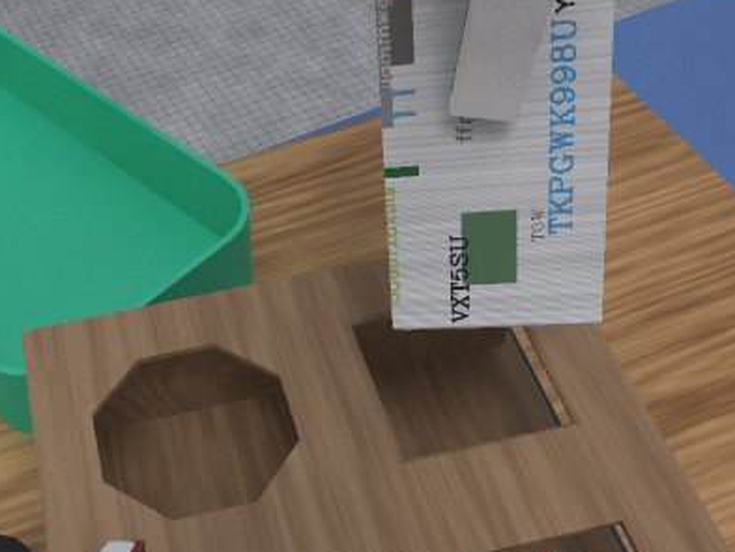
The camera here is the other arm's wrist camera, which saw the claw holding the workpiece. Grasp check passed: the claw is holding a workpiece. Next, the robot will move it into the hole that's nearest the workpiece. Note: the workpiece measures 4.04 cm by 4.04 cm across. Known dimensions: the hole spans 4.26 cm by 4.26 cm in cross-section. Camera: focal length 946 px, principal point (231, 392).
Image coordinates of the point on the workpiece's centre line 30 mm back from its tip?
(492, 158)
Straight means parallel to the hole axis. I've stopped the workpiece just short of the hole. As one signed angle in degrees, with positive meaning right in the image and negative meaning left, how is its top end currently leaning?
-14°
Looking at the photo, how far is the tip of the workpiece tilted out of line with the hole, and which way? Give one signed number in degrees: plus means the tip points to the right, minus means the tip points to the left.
14°
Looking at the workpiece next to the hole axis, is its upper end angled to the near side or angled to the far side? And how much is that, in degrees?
Far side, 28 degrees
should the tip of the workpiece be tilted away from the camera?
yes
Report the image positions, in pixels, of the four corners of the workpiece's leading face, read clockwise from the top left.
(409, 272), (579, 265), (598, 324), (396, 330)
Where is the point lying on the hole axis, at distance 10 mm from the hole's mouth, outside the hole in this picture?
(464, 344)
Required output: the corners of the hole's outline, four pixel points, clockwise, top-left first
(351, 322), (506, 290), (575, 420), (404, 458)
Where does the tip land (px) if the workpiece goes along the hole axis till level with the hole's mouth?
(471, 379)
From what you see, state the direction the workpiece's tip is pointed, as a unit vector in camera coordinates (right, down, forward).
[0.12, 0.91, 0.40]
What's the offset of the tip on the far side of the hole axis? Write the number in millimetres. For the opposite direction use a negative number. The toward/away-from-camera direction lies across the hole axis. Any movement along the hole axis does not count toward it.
-2
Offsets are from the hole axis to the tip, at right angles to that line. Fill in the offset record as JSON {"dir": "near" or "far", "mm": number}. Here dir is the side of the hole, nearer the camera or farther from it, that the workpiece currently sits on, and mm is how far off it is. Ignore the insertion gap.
{"dir": "near", "mm": 2}
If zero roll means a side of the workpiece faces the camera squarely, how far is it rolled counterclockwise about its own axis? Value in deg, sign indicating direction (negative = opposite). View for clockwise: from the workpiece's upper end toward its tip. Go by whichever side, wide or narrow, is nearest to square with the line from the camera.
0
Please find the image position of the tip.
(493, 295)
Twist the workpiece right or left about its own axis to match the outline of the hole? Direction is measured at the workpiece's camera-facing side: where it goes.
Right
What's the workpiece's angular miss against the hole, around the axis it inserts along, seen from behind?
24 degrees clockwise
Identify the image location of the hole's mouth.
(458, 369)
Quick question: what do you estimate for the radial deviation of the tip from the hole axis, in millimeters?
4 mm
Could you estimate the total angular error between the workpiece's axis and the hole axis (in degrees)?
31 degrees
